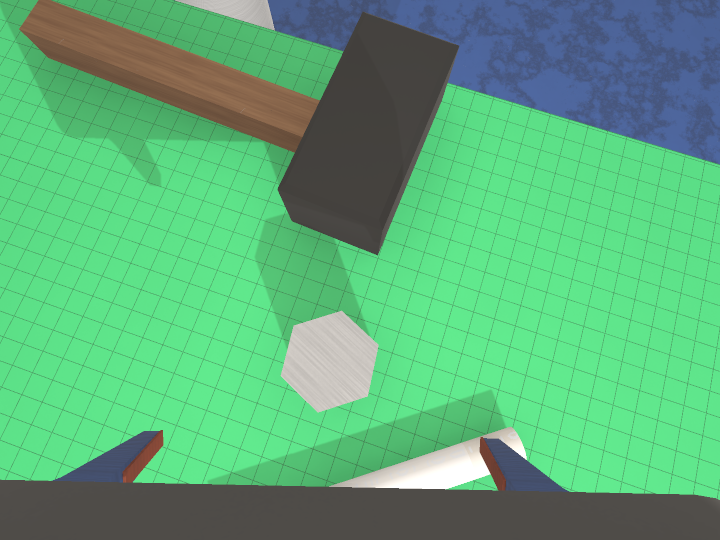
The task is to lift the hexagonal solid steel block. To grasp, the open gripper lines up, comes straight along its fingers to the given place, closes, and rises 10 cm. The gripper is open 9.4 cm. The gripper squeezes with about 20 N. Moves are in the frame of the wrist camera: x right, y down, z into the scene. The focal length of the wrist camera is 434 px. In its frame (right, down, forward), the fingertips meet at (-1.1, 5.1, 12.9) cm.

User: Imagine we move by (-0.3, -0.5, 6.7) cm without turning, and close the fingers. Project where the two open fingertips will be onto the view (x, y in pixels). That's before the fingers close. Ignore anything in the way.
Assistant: (224, 368) and (433, 373)

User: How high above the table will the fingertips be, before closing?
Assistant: 1.8 cm

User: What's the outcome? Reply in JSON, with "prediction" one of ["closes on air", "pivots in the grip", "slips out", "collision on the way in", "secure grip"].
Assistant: {"prediction": "secure grip"}

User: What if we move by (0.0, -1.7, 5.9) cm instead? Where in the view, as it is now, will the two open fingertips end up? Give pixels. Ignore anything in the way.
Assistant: (225, 345) and (442, 350)

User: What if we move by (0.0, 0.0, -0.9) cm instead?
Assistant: (148, 450) and (489, 457)
